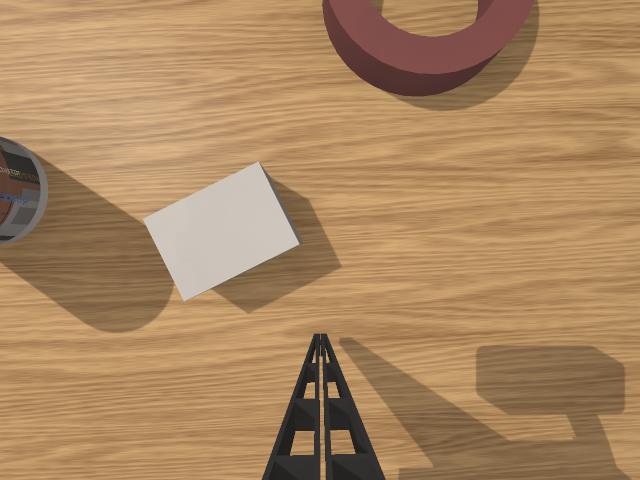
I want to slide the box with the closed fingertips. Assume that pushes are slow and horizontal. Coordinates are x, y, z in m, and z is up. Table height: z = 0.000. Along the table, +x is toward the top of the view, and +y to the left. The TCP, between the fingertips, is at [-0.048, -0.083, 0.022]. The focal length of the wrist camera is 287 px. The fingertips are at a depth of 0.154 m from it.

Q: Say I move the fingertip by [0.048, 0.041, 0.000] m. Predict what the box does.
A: It slides along with almost no turn.

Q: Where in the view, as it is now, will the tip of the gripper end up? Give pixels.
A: [243, 248]
